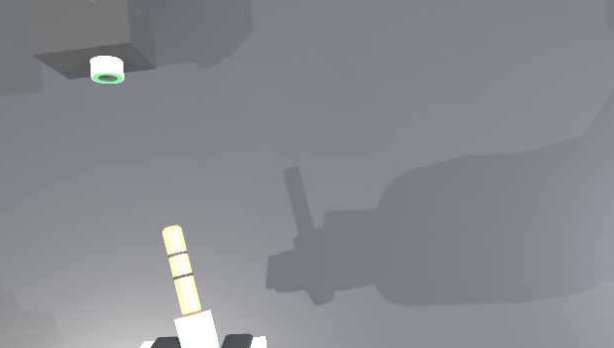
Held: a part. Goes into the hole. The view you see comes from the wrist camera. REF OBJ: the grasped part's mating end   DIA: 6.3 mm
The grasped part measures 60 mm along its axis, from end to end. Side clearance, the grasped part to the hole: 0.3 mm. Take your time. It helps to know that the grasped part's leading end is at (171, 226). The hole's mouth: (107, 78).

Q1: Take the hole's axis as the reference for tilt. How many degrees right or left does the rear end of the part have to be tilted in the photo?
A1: 9° left.

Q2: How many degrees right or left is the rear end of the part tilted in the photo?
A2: 9° right.

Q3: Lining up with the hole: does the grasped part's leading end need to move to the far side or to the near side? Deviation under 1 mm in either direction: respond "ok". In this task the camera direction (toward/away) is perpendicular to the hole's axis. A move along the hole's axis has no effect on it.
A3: far side

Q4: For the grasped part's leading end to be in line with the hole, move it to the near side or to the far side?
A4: far side

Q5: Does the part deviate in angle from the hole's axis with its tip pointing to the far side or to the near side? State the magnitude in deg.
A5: far side, 3 deg

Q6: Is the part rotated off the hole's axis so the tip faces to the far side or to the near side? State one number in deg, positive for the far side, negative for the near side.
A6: 3

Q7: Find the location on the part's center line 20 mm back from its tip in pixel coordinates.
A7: (185, 285)

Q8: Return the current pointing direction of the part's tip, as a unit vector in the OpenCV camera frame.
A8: [-0.25, -0.97, 0.06]

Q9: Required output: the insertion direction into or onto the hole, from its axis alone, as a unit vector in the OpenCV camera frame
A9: [-0.09, -0.99, 0.06]

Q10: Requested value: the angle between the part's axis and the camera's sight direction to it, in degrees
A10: 82 deg

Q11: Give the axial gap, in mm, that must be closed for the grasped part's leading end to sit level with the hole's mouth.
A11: 59 mm

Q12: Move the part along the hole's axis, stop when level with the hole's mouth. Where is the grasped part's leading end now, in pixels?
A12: (157, 54)
